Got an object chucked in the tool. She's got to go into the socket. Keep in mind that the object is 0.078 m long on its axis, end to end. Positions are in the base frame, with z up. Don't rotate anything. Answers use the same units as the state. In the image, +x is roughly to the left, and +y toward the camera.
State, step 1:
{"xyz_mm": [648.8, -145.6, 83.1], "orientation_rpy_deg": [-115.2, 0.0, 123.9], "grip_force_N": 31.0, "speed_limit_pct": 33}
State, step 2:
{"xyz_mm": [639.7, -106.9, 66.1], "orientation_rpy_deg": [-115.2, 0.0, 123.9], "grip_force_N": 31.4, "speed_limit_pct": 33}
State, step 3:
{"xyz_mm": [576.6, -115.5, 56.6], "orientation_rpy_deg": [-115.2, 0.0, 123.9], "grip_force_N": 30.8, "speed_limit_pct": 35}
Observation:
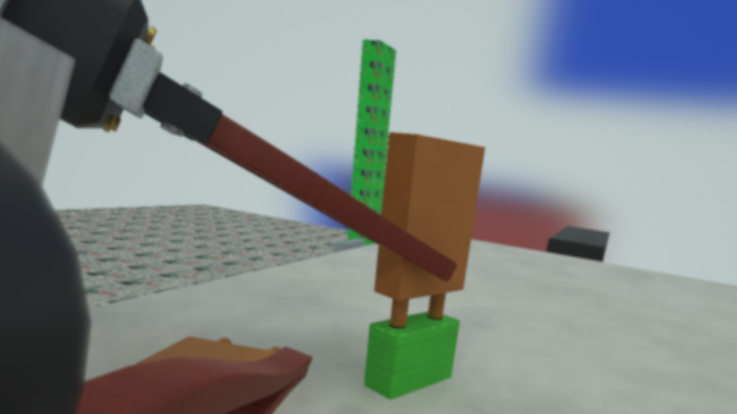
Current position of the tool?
[576.6, -115.5, 56.6]
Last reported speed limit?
35%
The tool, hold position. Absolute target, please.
[576.6, -115.5, 56.6]
